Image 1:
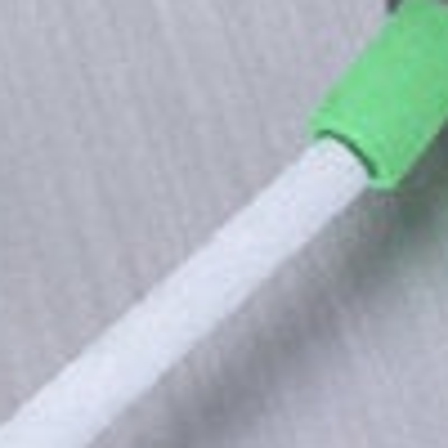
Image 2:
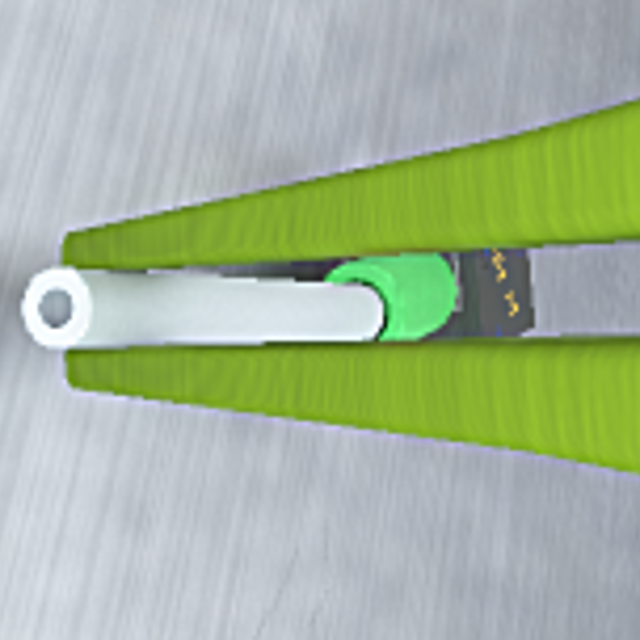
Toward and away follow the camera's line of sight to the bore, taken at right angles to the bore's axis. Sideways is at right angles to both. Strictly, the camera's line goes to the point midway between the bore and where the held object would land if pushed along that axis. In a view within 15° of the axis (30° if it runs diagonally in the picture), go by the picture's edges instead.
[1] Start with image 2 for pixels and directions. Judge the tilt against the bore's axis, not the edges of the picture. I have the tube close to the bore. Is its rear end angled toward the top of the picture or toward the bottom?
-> Top
